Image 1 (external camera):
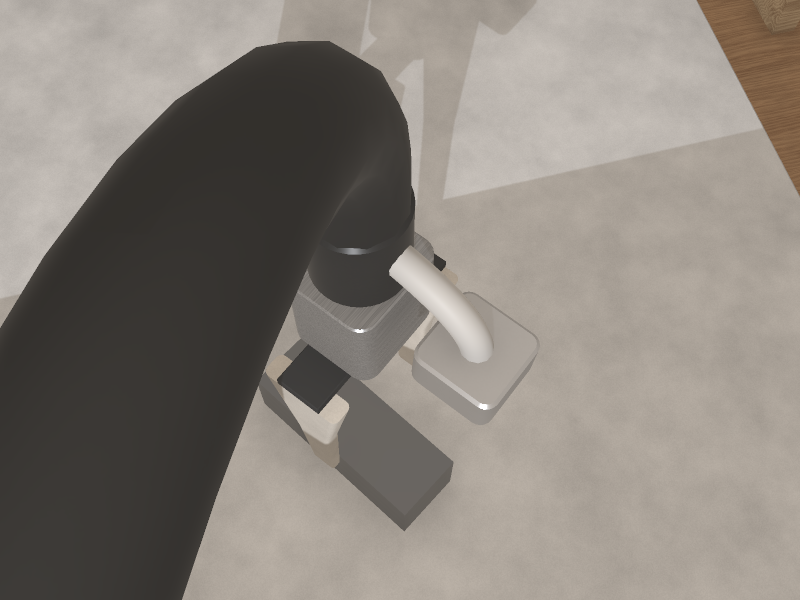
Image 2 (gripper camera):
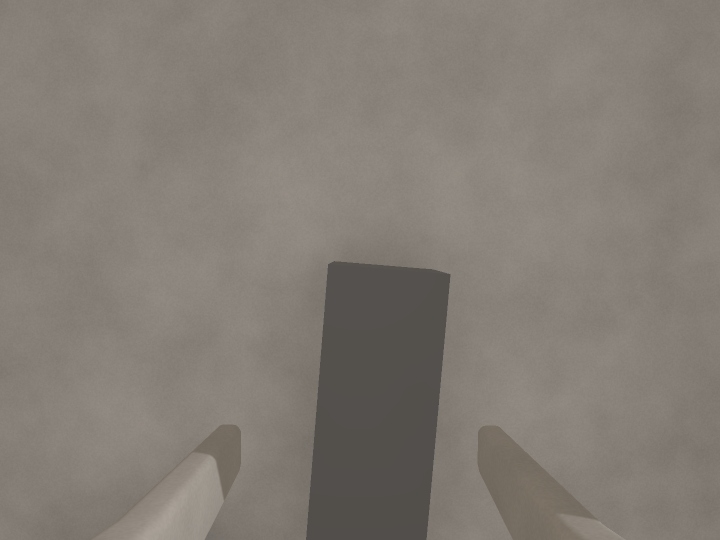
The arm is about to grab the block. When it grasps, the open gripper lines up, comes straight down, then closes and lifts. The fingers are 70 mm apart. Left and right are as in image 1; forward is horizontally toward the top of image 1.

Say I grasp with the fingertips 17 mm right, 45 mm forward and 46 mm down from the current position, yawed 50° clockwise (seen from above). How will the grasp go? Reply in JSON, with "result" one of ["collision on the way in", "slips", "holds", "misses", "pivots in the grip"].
{"result": "collision on the way in"}
